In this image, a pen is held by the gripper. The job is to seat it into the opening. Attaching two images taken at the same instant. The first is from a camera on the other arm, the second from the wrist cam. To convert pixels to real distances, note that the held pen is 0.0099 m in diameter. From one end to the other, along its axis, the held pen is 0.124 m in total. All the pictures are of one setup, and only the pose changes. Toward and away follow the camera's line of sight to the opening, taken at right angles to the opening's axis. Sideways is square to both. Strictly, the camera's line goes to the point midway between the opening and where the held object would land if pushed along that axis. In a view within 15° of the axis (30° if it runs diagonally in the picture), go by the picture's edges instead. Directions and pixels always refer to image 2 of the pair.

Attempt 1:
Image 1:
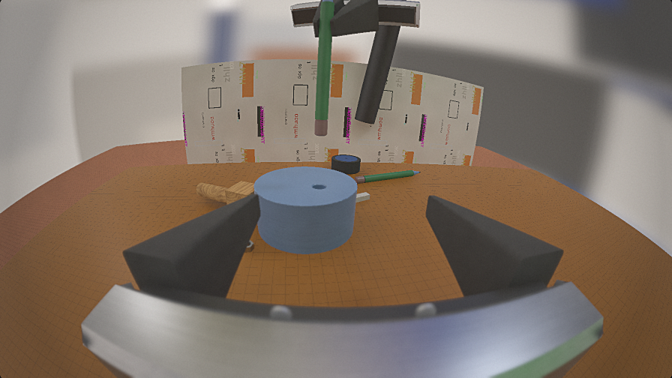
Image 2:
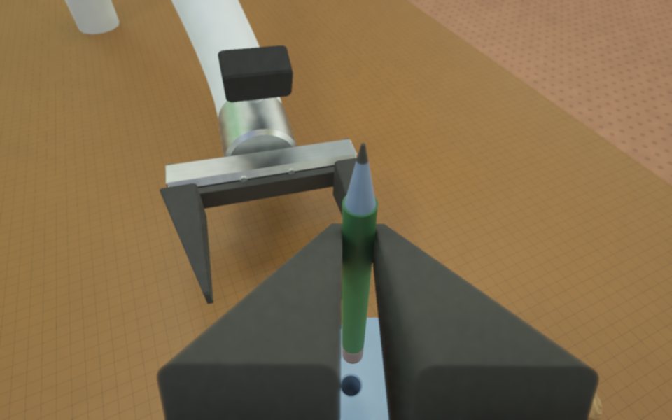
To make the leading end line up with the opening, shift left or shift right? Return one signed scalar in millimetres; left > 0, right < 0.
0.0
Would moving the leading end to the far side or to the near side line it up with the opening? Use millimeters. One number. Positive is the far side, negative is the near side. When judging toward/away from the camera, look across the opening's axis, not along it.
0.0
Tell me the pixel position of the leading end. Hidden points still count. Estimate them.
(352, 354)

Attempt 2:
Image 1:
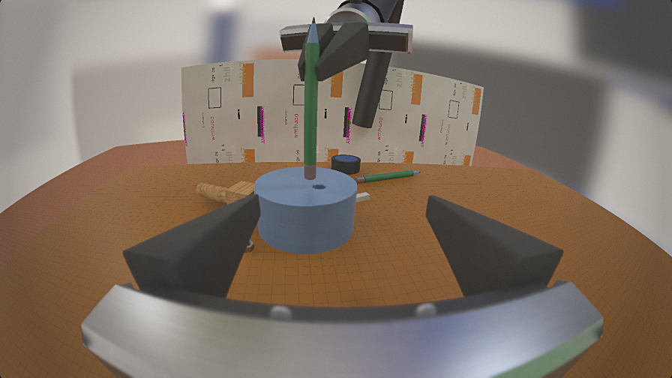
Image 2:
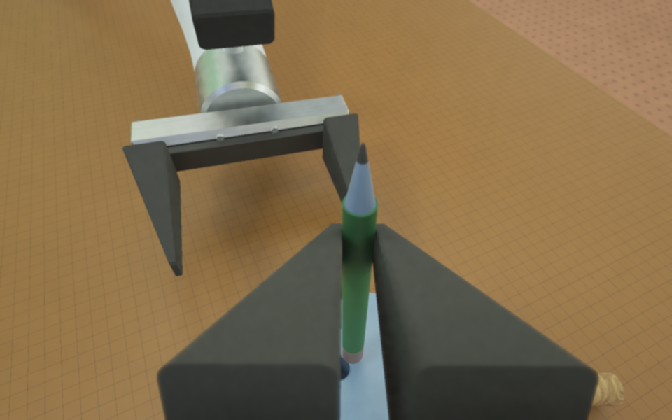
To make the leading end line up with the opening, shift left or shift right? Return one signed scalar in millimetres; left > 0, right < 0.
6.4
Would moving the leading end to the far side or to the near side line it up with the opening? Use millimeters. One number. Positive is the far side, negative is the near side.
-4.0
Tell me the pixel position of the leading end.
(352, 354)

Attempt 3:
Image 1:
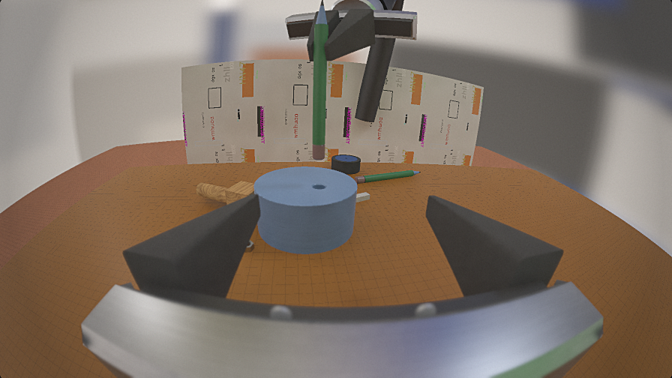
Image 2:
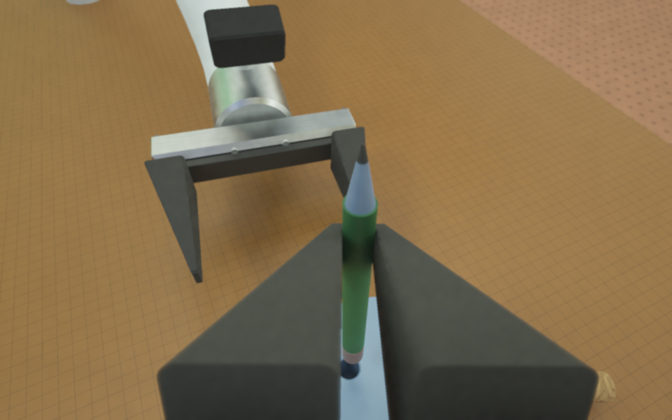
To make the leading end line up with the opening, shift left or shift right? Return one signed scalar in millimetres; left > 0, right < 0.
1.6
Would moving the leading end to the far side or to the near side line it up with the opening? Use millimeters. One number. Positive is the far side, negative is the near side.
1.1
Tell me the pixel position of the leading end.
(352, 354)

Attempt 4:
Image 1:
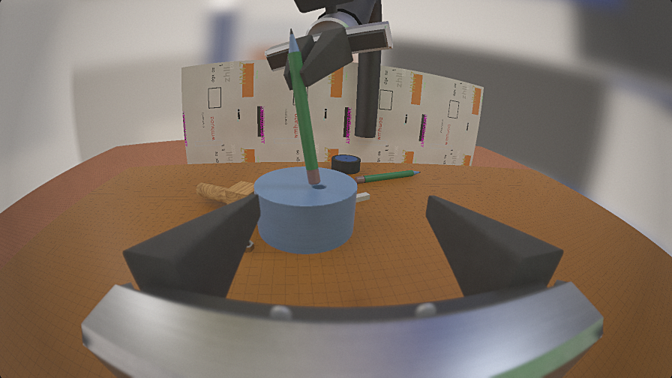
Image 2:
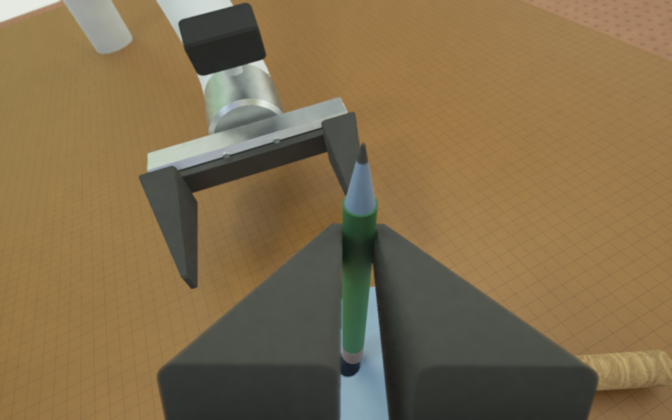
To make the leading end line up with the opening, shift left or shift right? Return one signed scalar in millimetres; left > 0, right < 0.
3.7
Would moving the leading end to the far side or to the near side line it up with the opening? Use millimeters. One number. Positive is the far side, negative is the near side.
-1.8
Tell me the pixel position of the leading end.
(352, 354)
